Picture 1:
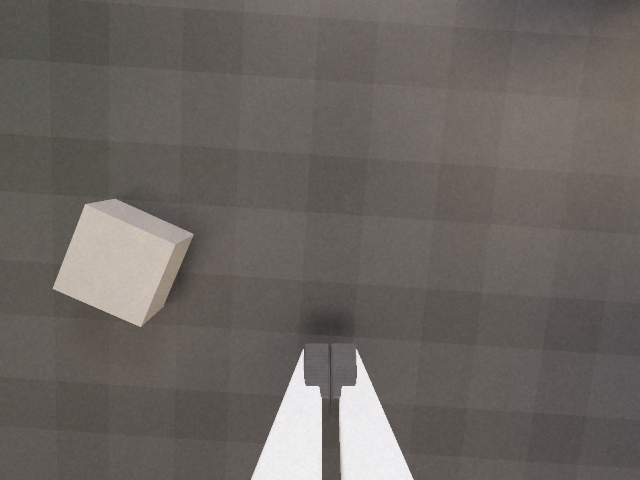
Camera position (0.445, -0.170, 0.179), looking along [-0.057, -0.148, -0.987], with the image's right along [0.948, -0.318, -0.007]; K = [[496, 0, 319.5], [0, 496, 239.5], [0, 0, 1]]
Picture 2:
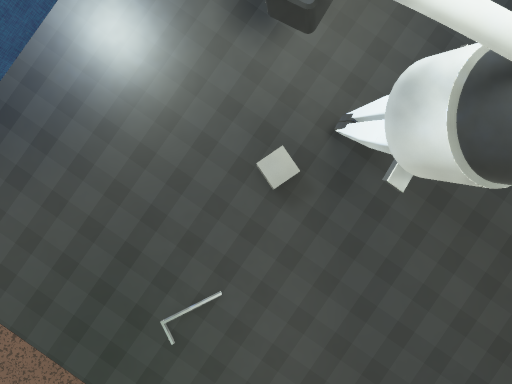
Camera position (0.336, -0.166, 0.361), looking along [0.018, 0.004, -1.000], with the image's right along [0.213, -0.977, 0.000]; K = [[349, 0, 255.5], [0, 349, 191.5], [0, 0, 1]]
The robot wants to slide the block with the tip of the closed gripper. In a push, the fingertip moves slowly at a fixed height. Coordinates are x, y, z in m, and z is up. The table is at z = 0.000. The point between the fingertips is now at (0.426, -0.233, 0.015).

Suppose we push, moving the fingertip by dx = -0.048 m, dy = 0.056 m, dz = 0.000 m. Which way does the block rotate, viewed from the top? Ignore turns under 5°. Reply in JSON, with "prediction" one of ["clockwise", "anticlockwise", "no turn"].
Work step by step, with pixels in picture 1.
The push goes from (329, 353) to (143, 247).
In picture 1, it goes mostly left.
The center of mass is at (127, 259). Projected to the push's height, it's at (123, 261).
The push's line passes above the center of mass.
Pushing left, above the center of mass, turns it counterclockwise.
Answer: {"prediction": "anticlockwise"}

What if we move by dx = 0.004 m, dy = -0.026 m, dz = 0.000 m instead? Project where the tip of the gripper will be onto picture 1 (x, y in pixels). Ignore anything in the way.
(364, 416)

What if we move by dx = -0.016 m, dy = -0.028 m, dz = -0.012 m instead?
(312, 419)
